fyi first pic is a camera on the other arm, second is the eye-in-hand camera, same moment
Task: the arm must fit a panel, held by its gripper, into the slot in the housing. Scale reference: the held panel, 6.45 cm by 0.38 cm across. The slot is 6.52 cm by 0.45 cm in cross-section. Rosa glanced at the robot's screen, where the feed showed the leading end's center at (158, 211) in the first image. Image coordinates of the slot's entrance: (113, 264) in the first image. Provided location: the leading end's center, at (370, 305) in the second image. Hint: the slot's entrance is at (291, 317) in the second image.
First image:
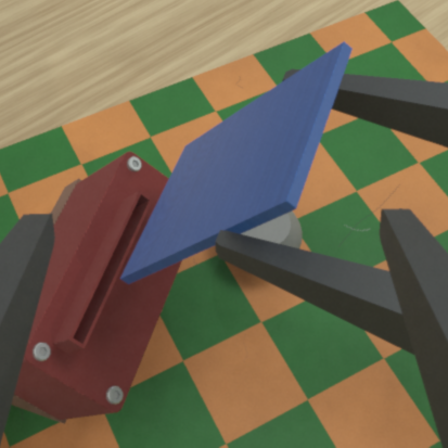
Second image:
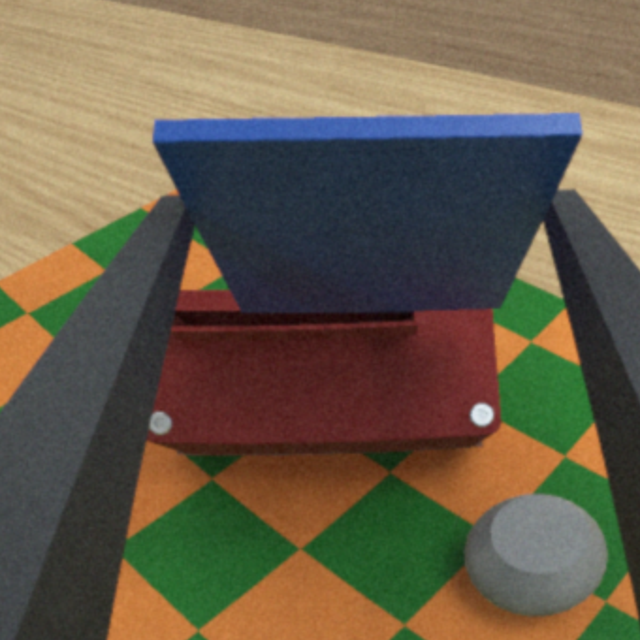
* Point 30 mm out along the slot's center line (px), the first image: (155, 247)
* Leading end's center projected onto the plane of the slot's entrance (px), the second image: (371, 318)
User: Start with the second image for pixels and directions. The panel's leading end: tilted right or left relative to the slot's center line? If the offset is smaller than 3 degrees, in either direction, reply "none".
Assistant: none
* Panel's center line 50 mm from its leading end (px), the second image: (369, 235)
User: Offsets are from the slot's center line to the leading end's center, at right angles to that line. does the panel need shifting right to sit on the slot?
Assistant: no
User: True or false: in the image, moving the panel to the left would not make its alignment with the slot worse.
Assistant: True
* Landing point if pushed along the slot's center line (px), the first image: (136, 221)
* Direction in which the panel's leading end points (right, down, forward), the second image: [0.01, 0.48, 0.88]
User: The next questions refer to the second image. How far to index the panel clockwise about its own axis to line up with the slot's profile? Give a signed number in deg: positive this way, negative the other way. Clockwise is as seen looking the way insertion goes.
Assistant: -2
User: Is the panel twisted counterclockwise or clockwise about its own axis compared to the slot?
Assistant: Clockwise
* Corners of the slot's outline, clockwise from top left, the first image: (140, 194), (149, 200), (82, 344), (72, 338)
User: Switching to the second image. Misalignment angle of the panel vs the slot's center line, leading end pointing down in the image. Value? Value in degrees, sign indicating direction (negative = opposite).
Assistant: +2
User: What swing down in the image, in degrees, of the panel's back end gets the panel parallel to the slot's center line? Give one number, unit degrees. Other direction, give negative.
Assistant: +2
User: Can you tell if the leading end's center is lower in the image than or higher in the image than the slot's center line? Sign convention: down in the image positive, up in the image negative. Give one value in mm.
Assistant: +0.4
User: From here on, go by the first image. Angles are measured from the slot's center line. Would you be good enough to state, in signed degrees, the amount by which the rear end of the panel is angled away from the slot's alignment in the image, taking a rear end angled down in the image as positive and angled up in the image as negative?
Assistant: -2°
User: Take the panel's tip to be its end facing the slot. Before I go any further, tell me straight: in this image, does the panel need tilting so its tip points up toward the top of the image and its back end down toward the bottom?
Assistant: Yes
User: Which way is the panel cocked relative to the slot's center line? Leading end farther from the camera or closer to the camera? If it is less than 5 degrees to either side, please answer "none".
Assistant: none
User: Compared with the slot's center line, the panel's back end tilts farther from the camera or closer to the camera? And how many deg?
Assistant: Closer, 1 degree
